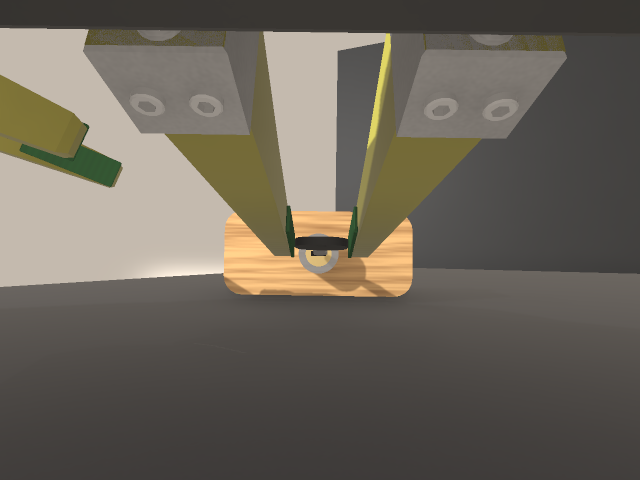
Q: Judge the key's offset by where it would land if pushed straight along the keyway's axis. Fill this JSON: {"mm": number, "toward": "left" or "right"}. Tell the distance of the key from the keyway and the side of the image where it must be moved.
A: {"mm": 1.4, "toward": "left"}
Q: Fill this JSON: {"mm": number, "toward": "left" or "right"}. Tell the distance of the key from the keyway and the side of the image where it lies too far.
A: {"mm": 1.4, "toward": "right"}
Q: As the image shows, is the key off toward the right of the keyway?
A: Yes
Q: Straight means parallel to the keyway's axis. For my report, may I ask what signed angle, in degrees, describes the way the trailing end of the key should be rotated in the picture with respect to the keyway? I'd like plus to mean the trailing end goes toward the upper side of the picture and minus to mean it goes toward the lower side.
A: -5°
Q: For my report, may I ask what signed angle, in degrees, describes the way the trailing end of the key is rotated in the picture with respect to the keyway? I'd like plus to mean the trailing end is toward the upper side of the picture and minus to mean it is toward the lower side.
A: +5°
